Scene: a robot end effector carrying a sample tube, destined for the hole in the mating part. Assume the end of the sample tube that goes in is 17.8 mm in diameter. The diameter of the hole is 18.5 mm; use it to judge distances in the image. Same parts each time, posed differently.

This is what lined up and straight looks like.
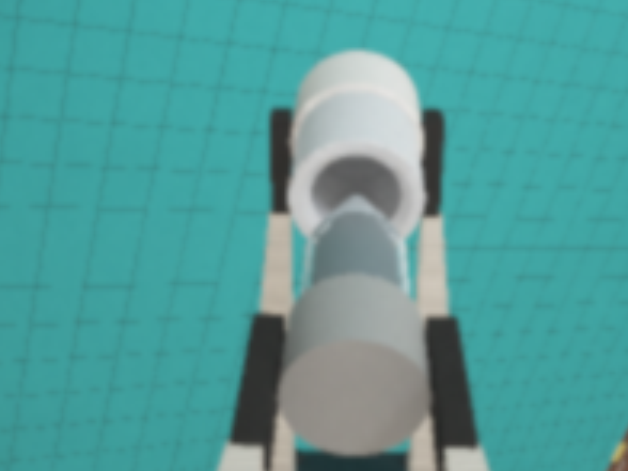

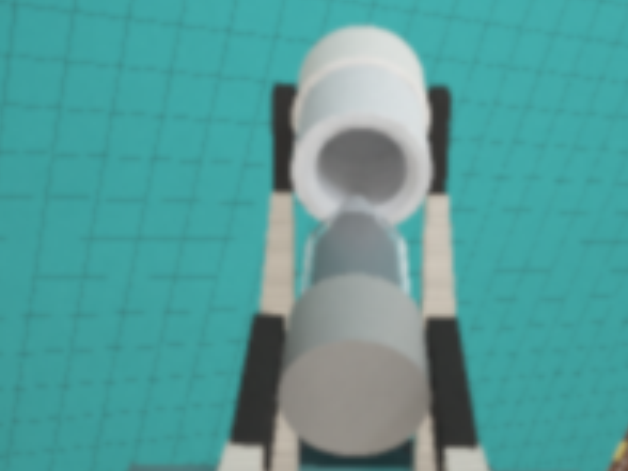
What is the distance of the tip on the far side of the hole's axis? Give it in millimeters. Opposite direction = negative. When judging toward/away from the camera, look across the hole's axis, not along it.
6.9
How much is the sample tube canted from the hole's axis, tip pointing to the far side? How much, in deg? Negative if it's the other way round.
0
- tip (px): [356, 205]
